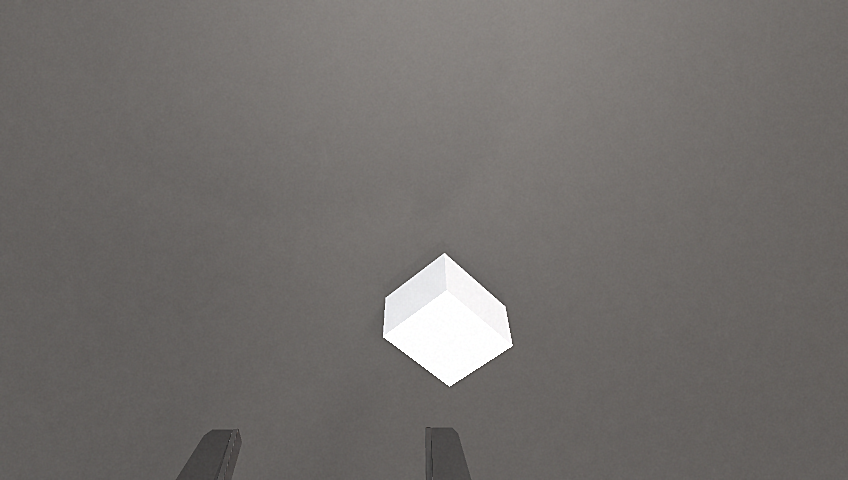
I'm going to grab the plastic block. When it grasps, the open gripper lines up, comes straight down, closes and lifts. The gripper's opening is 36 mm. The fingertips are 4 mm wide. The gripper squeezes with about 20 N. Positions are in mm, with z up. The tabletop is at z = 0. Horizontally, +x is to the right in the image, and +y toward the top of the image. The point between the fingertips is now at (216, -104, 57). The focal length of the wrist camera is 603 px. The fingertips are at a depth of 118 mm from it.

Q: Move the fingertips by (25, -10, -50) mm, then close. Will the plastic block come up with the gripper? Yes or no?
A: No

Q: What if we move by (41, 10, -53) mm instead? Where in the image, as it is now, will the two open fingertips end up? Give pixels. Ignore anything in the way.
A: (443, 239) and (581, 238)

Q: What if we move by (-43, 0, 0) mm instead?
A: (20, 436) and (206, 434)
